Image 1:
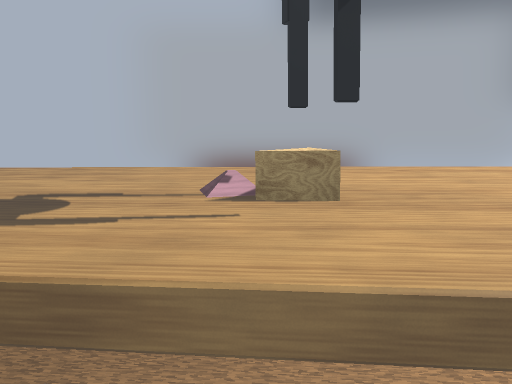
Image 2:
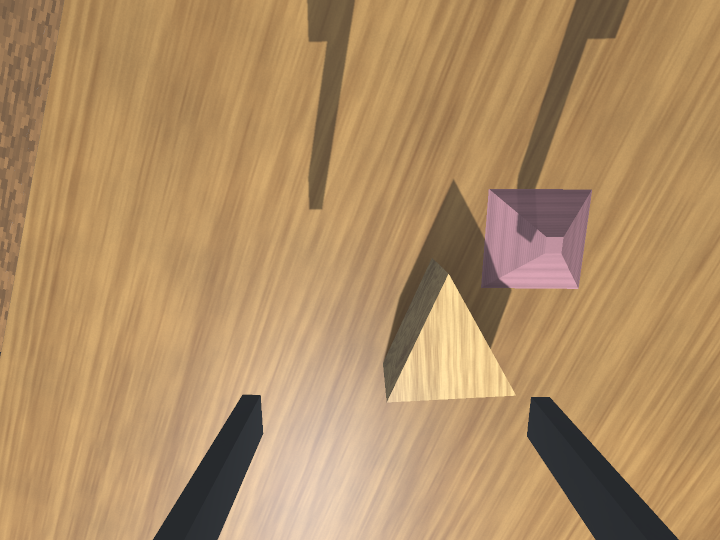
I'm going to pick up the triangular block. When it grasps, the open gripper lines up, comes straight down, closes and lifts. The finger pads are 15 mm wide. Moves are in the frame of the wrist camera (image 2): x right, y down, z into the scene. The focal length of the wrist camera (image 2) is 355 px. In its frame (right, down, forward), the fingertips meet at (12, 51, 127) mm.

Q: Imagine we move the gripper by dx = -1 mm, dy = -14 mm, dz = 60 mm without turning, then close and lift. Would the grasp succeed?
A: No.

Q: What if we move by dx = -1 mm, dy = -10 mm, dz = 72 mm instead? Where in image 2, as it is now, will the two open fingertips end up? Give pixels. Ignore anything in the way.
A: (296, 343) and (464, 344)

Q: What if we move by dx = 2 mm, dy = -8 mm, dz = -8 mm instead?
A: (261, 398) and (542, 400)

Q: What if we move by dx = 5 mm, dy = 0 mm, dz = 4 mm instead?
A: (280, 408) and (536, 410)

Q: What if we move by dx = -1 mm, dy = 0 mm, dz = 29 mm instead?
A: (279, 385) and (493, 387)

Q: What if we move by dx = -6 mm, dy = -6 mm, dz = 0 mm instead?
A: (247, 395) and (511, 397)

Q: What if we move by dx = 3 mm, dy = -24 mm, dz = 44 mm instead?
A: (295, 326) and (491, 327)

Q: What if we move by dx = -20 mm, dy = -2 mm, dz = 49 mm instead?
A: (250, 369) and (440, 370)

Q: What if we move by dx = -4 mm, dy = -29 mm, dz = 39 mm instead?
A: (278, 316) and (479, 316)
